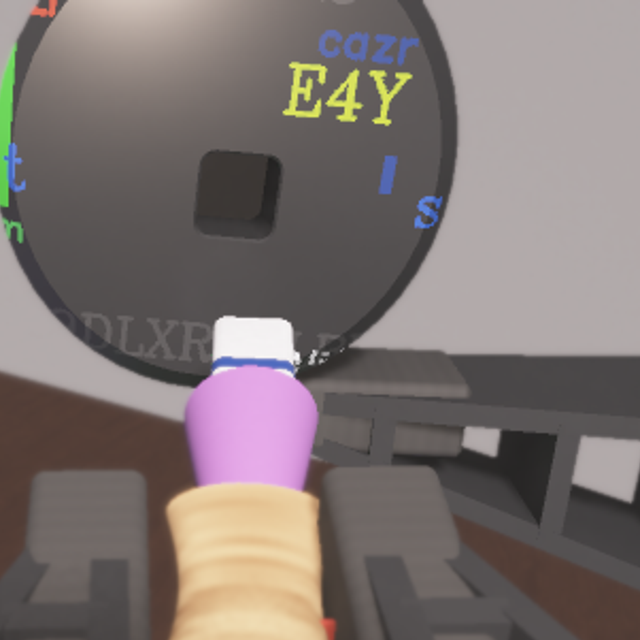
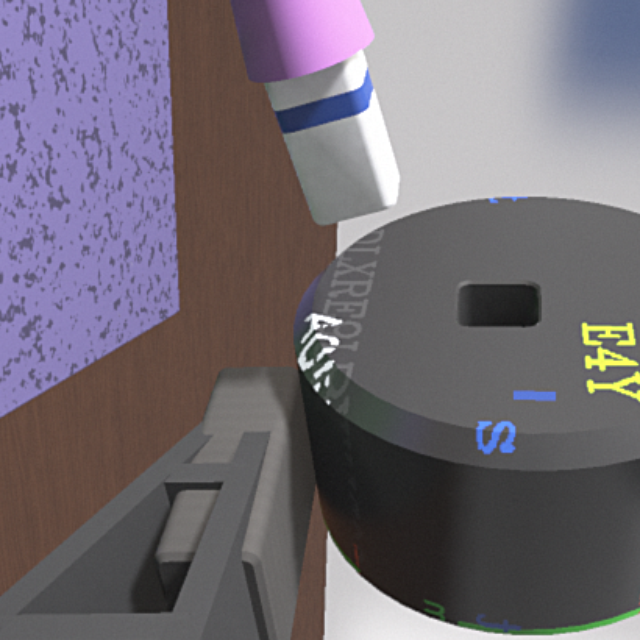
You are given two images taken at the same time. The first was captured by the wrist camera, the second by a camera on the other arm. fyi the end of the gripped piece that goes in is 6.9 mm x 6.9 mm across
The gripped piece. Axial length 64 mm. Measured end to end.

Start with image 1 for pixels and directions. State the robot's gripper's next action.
Tilt the gripped piece's tail end 4° to the right and 13° toward the top of the picture, pivoting on its leading end. Turn it 4° clockwise, as seen from its tail end. Shift the gripped piece 0.9 mm to the left and 11.7 mm toward the top of the picture. Then push it straight in.
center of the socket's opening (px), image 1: (237, 197)
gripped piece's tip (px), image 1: (250, 352)
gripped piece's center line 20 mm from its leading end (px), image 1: (250, 475)
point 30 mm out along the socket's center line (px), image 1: (271, 260)
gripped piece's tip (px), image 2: (358, 201)
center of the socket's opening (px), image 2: (497, 302)
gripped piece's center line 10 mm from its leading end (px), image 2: (318, 77)
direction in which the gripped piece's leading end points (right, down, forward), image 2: [0.26, 0.76, 0.59]
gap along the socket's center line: 10.7 mm
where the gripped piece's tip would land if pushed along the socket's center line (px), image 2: (368, 312)
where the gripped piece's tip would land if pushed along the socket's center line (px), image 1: (241, 323)
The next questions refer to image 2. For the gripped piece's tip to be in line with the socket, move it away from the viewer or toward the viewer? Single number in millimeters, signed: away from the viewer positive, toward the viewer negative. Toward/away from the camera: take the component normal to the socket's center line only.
0.8
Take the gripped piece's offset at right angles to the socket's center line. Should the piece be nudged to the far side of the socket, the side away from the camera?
Yes
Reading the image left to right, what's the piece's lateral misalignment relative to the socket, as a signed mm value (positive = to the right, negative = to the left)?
-11.7 mm
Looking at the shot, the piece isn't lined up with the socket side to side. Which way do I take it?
Right
